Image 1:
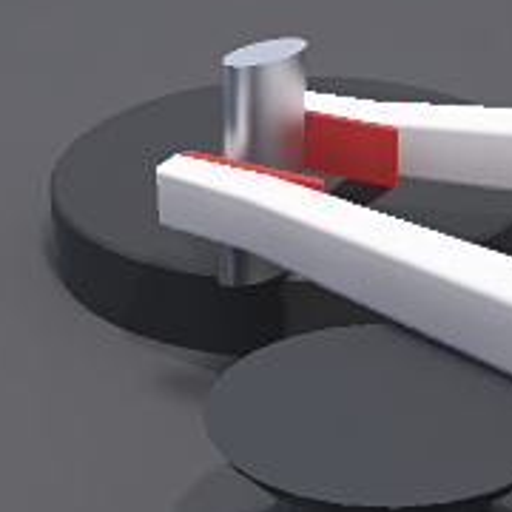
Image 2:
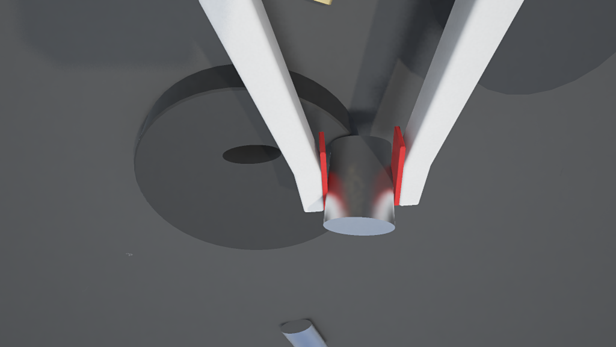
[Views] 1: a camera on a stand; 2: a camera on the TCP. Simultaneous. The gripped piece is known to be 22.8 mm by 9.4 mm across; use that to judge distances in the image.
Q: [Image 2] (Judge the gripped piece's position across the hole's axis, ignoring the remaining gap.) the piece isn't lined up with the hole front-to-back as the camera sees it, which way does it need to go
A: back, away from the camera
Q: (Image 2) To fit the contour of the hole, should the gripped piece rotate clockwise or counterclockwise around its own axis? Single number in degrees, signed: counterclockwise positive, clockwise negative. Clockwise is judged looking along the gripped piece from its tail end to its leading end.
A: 0.0
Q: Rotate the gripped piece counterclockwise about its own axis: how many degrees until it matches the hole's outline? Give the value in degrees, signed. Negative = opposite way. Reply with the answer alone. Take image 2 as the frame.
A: 0.0
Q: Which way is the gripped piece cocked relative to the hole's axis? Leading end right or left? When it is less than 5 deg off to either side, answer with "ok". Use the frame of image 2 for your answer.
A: Right
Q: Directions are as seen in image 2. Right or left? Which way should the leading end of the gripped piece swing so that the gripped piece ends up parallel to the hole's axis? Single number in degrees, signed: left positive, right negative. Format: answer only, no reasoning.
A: 7.7
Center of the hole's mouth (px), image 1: (362, 188)
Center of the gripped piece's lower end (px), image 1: (259, 267)
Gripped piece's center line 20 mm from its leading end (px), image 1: (262, 158)
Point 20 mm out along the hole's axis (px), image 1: (360, 90)
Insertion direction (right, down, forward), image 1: [0.07, 0.93, 0.37]
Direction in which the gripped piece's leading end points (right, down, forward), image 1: [0.00, 0.96, 0.26]
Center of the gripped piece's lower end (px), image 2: (361, 144)
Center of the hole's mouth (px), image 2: (251, 154)
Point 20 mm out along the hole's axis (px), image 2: (248, 191)
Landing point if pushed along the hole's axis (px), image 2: (360, 140)
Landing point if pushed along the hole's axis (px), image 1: (259, 280)
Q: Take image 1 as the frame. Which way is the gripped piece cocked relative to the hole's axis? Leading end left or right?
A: Left
